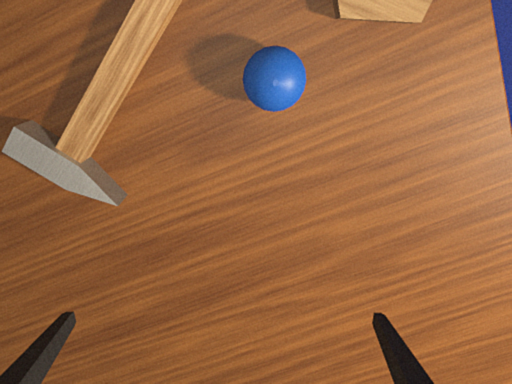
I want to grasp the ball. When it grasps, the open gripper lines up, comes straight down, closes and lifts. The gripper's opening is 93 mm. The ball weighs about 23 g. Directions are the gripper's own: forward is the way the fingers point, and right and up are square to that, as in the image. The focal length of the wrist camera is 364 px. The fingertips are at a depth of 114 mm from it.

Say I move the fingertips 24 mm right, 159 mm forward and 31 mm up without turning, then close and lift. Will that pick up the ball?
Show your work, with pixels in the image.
Open fingertips: (209, 117) and (345, 118)
Their height above the table: 25 mm
Way in: clear.
Between the pads: nothing. They close 2 mm to the side of it.
Answer: No.

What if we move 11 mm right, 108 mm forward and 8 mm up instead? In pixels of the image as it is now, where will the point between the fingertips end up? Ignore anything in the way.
(258, 175)

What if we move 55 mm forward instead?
(234, 231)

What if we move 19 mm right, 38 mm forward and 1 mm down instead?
(278, 253)

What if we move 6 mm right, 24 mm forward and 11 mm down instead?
(244, 296)
